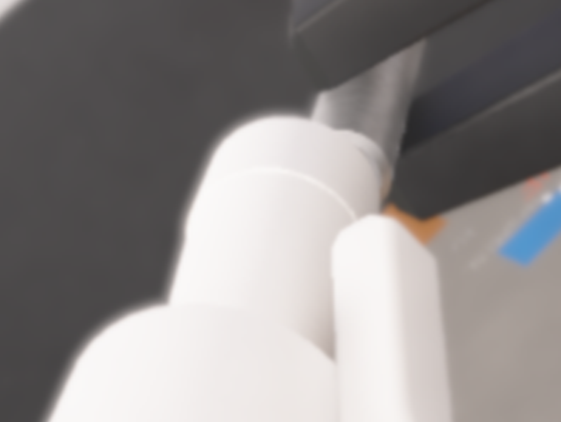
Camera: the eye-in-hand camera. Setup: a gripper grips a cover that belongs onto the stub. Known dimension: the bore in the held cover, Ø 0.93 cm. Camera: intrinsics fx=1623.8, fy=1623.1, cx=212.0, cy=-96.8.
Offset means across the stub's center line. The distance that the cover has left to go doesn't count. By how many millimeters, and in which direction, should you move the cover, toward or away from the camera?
2.3 mm away from the camera

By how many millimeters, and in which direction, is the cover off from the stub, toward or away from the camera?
2.3 mm toward the camera

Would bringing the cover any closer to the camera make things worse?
Yes

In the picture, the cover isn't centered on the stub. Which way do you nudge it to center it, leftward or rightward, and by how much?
Rightward, 3.5 mm
